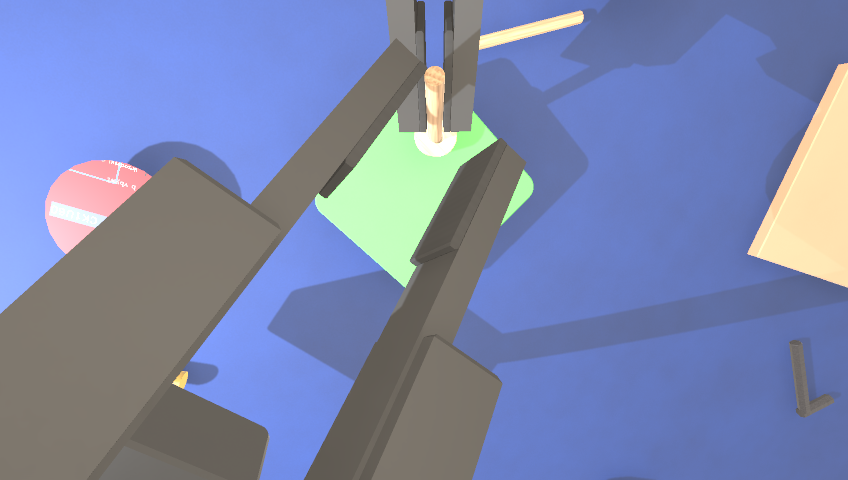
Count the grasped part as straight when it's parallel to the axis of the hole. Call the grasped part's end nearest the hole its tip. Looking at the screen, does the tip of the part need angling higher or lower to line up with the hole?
Higher

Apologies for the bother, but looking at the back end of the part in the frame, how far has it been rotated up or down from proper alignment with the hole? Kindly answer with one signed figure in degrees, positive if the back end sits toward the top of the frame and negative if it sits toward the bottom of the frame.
+16°

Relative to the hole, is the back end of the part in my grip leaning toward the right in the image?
No

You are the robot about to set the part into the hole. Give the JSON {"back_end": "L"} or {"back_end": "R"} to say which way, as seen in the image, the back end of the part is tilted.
{"back_end": "L"}

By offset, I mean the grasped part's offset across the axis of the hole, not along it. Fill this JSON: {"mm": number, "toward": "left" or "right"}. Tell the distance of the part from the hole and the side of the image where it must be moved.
{"mm": 1.6, "toward": "right"}

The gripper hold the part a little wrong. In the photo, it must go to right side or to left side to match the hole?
Right side

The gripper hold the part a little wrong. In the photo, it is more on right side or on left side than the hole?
Left side
